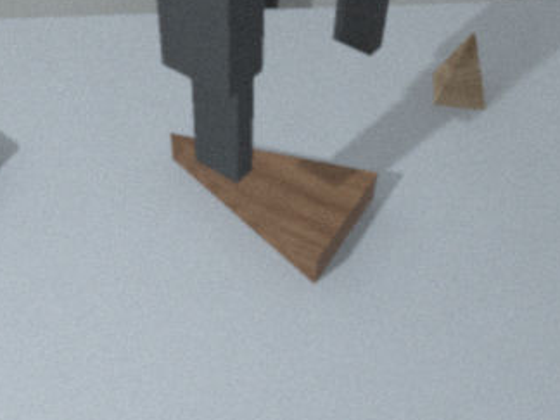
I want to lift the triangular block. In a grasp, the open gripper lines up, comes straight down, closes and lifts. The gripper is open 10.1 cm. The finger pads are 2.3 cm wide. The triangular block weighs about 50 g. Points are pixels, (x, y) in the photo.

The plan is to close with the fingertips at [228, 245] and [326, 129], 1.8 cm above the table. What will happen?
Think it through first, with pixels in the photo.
Way in: clear.
The fingers overlap it by 0.3 cm from their tips.
Width at the pads: 4.9 cm
Once gripped, the pads press on it about 15° from head-on.
Weight: about 50 g
Center of mass: [285, 198], 0.4 cm horizontally from the middle of where it's gripped
The pads can hold that.
Answer: It's held firmly, and lifts cleanly.
